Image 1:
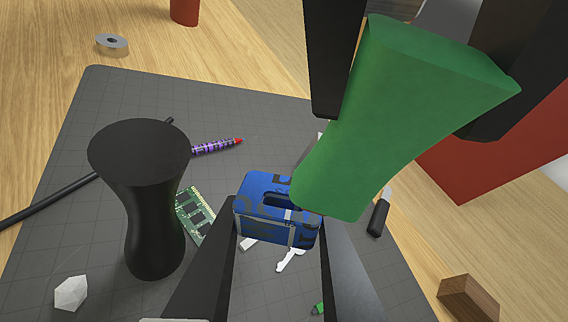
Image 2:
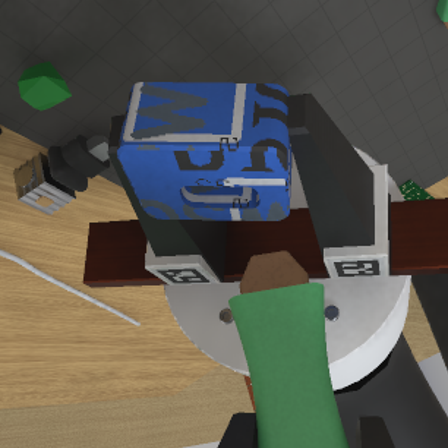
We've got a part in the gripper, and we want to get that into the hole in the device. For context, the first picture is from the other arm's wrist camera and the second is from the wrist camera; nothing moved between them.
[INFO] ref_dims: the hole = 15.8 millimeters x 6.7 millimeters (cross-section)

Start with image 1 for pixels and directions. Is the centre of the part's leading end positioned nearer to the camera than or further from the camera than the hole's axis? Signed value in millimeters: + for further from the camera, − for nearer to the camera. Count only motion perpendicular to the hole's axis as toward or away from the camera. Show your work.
Image 1: tip at [313, 208], hole at [283, 200]
Image 2: tip at [269, 256], hole at [220, 197]
Let g be the gap along the axis, d the offset away from image 1's camera, and s the offset to the right in image 1
s ≈ 9.9 mm
In image 1 it looks -1.4 mm out along the axis: 0.62 g + 0.78 d - 0.08 s = -1.4
In image 2 it looks 10.0 mm out along the axis: 0.78 g - 0.6 d - 0.14 s = 10.0
Solving: g = 8.7 mm, d = -7.7 mm
So: -7.7
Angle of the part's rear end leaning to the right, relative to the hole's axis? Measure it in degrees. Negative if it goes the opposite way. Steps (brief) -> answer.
Tip at [313, 208]
30 mm back along its center line: [365, 141]
If it were straight, that would be at [335, 121]
The difference has a component of 30.2 px to the right
At about 5.09 px/mm, that's 30.2 / 5.09 = 5.9 mm
Its rear end leans asin(5.9 / 30) = 11° that way, so its tip points to the left
So: 11
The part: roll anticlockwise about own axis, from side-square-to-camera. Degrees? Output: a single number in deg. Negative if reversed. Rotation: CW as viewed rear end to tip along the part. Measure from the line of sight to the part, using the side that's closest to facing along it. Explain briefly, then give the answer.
Across its tip, its midline runs from [301, 205] to [325, 212]
Square to the camera, that would run from [303, 200] to [324, 217]
So it's rolled about 26° anticlockwise
So: 26
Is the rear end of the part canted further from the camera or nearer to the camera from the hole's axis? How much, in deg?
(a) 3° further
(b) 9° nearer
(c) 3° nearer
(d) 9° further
b
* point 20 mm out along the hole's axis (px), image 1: [288, 158]
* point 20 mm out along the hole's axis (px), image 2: [210, 284]
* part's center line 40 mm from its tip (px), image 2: [302, 447]
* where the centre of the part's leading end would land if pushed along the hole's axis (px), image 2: [271, 222]
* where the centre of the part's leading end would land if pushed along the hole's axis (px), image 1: [309, 225]
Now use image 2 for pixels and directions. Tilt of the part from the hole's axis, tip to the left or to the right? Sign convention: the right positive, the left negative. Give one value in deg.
-13
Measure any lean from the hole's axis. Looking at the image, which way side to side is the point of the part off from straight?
Left
